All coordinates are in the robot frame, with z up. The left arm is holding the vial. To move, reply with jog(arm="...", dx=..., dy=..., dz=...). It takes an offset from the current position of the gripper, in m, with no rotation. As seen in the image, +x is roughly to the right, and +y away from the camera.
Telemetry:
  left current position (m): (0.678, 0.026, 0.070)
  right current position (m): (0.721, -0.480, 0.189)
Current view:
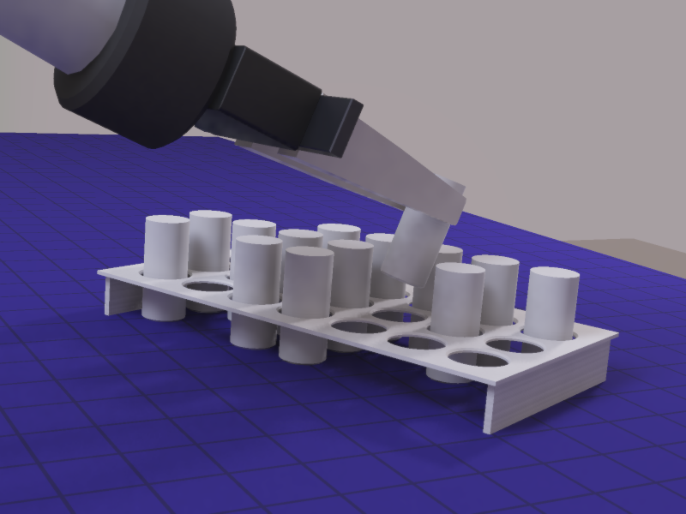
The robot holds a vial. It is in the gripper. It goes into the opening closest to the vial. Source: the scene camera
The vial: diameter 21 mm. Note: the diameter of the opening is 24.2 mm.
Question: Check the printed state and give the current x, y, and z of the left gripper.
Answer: (0.678, 0.026, 0.070)

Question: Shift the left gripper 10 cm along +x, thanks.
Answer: jog(arm="left", dx=0.100, dy=0.000, dz=0.000)
